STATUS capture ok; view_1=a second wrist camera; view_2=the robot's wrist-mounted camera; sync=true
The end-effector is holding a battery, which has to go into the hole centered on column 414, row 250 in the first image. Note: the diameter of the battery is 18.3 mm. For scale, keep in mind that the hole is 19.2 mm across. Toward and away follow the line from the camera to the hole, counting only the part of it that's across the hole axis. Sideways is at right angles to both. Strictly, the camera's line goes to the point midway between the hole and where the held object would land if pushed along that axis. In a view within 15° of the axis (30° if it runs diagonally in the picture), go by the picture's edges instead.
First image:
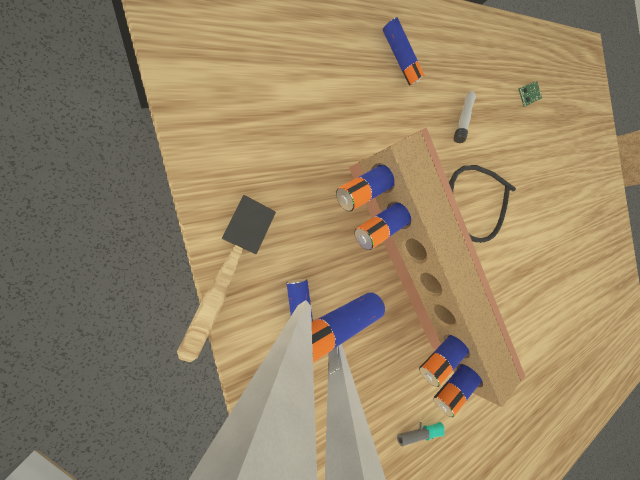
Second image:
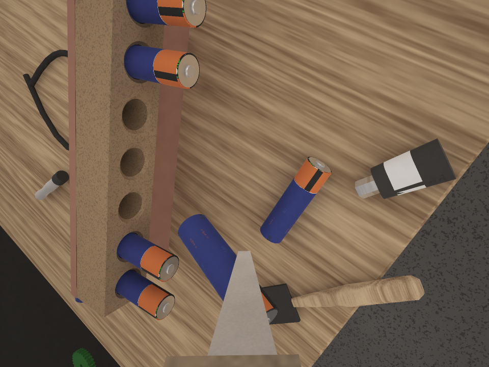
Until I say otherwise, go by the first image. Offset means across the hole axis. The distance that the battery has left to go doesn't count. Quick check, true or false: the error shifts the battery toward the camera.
True

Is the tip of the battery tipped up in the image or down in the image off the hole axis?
Down

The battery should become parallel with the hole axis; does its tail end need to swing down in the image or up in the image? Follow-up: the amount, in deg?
Down, 7 degrees

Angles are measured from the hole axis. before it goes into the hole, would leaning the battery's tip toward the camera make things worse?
no
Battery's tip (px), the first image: (373, 305)
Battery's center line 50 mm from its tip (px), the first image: (320, 336)
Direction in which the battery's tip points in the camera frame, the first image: [0.71, -0.18, 0.68]
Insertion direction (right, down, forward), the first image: [0.78, -0.48, 0.41]
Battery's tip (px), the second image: (192, 226)
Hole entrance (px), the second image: (132, 206)
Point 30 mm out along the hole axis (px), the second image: (165, 222)
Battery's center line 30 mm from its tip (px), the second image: (221, 265)
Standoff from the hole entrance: 57 mm
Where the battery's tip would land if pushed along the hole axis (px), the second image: (124, 194)
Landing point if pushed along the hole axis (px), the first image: (426, 262)

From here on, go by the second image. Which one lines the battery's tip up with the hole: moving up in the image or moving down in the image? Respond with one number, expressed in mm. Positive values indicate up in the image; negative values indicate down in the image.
-5

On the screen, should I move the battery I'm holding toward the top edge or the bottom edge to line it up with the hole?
bottom
